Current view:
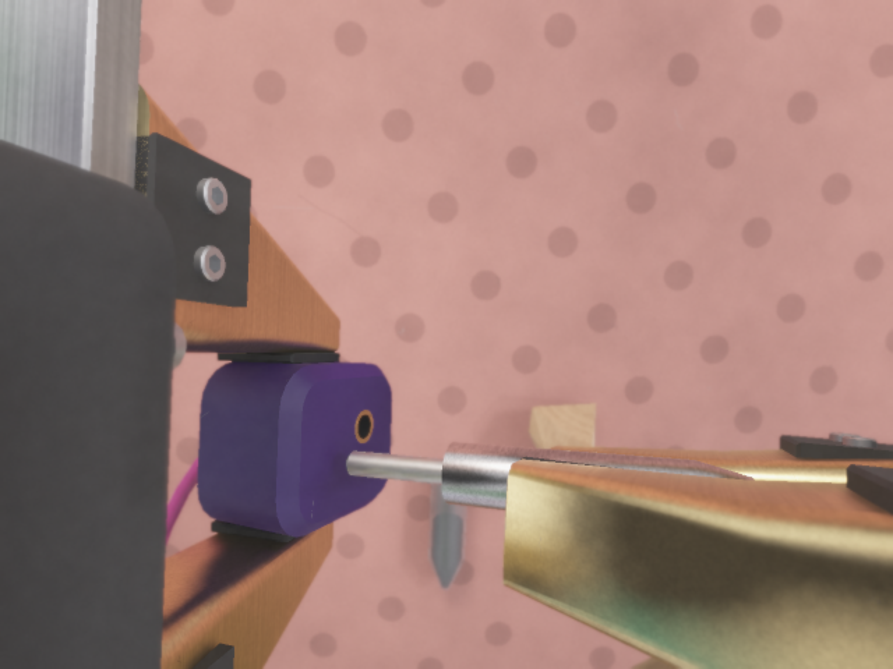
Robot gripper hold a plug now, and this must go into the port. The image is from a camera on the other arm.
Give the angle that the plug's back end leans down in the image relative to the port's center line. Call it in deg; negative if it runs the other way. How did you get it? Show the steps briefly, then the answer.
Tip at (350, 462)
20 mm back along its center line: (463, 473)
If it were straight, that would be at (459, 477)
The difference has a component of 4.3 px up in the image
At about 6.7 px/mm, that's 4.3 / 6.7 = 0.6 mm
Its back end leans asin(0.6 / 20) = 2° that way, so its tip points down in the image
So: -2

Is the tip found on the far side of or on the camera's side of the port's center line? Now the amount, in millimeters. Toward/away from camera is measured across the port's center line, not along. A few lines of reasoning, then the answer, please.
Tip at (350, 462), port at (364, 426)
Gap along the axis ≈ 3.0 mm
Pushed straight in, it lands at (335, 460)
Its miss has a component of 23.5 px towards the camera
Scale that way ≈ 3.14 px/mm
Offset = 23.5 / 3.14 = 7.5 mm
So: 7.5 mm to the camera's side

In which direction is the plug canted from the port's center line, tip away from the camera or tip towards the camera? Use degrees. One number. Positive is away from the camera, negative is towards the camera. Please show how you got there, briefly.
Tip at (350, 462)
20 mm back along its center line: (463, 473)
If it were straight, that would be at (459, 477)
The difference has a component of 3.9 px away from the camera
At about 2.4 px/mm, that's 3.9 / 2.4 = 1.6 mm
Its back end leans asin(1.6 / 20) = 5° that way, so its tip points towards the camera
So: -5
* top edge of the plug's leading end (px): (351, 454)
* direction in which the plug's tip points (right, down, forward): [-0.94, -0.01, 0.33]
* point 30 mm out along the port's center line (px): (521, 442)
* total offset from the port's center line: 9.9 mm
